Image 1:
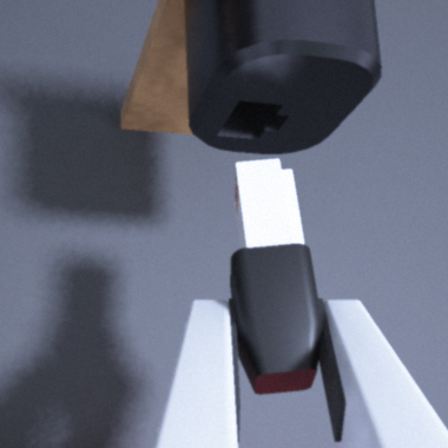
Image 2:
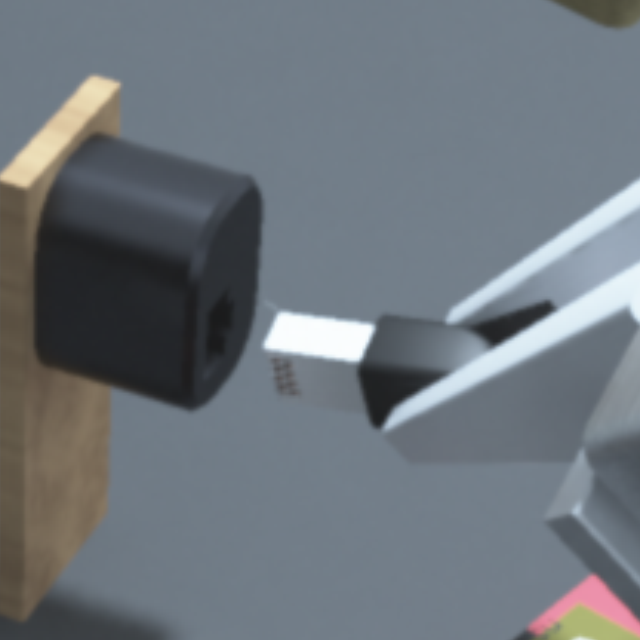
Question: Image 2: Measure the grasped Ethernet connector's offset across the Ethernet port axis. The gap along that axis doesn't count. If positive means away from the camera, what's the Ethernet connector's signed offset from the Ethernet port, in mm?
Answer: +1.9 mm
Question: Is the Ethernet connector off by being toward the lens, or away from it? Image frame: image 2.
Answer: Away from the lens, 1.9 mm.
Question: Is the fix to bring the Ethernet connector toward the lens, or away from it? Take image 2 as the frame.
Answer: Toward the lens, 1.9 mm.
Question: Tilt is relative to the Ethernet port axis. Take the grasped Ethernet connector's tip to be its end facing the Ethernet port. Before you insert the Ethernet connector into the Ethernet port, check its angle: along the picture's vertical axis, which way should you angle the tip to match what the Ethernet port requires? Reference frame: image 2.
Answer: Up
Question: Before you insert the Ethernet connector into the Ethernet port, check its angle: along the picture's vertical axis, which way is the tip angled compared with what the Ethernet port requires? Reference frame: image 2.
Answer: Down
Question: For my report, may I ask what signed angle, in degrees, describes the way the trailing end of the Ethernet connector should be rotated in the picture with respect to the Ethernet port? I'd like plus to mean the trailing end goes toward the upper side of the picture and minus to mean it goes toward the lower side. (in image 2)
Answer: -8.2°
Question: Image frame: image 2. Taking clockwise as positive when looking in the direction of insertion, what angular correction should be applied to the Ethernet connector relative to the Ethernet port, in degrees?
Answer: 15.3°
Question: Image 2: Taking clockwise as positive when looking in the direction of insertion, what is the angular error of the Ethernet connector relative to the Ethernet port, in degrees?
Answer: -15.3°
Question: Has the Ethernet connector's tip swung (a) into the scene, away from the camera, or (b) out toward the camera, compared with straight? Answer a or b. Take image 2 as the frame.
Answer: a
